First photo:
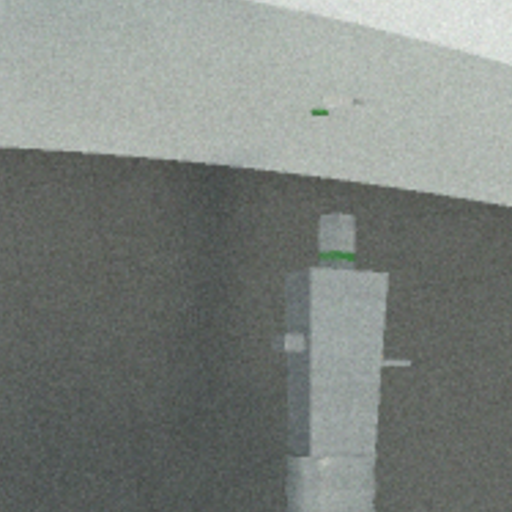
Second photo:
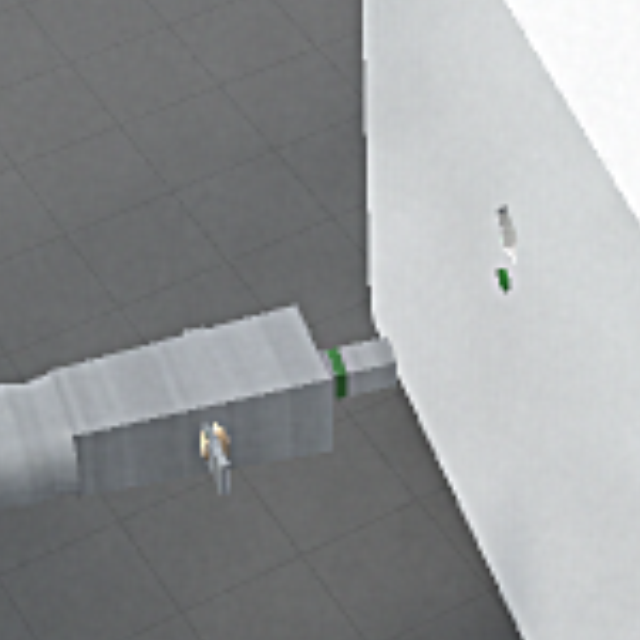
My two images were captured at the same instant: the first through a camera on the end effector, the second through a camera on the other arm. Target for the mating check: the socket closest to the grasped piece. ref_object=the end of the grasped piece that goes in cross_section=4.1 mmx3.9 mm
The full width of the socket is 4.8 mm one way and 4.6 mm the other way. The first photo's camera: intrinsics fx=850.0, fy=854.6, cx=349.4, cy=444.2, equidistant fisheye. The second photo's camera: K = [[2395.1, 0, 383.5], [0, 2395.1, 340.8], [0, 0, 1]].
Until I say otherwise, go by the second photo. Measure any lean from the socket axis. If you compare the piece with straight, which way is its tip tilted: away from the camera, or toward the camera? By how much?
Away from the camera, 2.3 degrees
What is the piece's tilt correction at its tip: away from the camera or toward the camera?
The tip needs 2.3° toward the camera.
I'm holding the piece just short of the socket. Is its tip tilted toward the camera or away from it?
Away from the camera.
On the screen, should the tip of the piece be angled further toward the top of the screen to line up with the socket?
Yes
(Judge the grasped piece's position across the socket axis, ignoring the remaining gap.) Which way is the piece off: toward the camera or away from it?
Away from the camera, 3 mm.
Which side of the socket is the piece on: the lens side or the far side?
the far side
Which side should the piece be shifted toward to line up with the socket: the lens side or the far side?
the lens side
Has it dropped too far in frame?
Yes
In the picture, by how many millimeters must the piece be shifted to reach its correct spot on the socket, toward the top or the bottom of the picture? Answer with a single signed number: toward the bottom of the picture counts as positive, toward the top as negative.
-8 mm
